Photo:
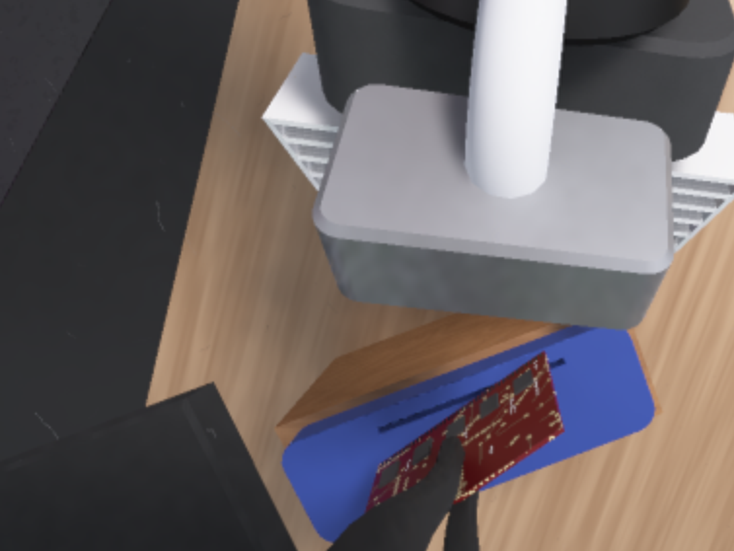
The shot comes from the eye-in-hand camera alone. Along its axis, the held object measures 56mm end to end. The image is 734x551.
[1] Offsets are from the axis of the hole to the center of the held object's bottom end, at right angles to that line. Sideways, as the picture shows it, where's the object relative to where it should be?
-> Too far left
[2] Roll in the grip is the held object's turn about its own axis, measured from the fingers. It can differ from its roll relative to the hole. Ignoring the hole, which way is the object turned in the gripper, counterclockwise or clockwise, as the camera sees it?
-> It's turned counterclockwise in the gripper.
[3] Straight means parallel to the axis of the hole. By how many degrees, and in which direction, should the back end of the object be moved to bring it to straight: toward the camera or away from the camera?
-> 5°, toward the camera
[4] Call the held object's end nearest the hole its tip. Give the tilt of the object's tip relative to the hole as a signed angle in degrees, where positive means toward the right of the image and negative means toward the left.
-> -3°
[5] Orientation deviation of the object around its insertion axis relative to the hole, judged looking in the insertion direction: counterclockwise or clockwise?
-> counterclockwise
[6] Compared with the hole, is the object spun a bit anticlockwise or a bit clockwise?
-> anticlockwise
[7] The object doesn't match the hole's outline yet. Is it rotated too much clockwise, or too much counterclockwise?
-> It's rotated too much counterclockwise.
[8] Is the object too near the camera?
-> No
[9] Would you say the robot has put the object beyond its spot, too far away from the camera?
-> Yes
